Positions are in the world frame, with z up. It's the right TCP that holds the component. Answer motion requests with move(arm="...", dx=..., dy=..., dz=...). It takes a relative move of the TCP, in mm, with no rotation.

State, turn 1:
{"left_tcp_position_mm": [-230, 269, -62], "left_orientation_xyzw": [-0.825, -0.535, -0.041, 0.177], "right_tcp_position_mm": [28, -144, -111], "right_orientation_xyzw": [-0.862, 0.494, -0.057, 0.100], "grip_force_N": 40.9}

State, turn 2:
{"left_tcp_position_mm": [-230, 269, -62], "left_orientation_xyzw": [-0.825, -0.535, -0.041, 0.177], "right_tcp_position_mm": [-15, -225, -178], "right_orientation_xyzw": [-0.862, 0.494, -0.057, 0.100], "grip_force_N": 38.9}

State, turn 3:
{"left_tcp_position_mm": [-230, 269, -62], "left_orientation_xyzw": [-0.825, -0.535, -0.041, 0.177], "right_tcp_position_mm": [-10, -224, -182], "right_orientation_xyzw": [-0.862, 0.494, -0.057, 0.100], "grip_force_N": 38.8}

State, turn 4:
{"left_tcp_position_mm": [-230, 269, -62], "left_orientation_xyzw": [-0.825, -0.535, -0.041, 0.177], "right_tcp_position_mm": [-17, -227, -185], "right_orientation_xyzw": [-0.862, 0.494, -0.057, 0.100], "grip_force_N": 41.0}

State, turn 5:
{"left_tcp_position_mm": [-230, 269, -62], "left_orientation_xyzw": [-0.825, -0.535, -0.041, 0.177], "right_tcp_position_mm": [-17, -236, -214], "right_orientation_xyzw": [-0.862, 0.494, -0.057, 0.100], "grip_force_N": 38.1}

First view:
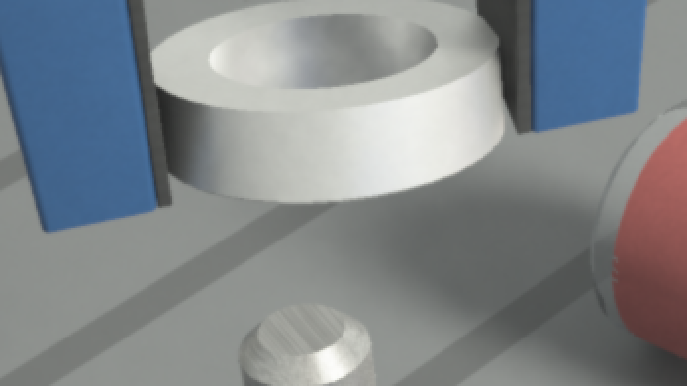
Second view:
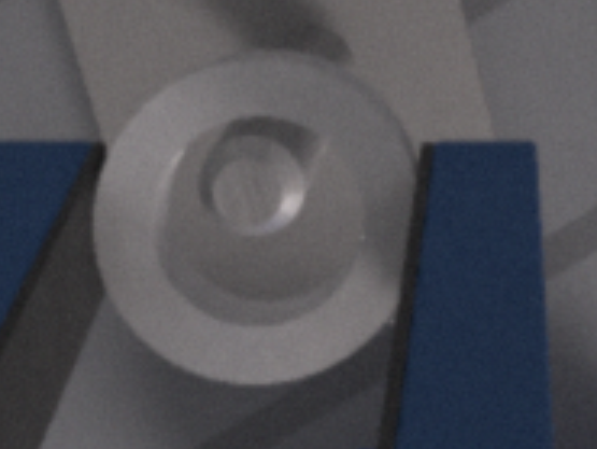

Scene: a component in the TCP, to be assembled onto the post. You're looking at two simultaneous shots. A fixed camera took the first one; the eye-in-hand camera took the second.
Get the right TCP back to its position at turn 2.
move(arm="right", dx=2, dy=11, dz=36)
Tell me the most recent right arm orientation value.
[-0.862, 0.494, -0.057, 0.100]
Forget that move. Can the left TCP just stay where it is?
move(arm="left", dx=0, dy=0, dz=0)
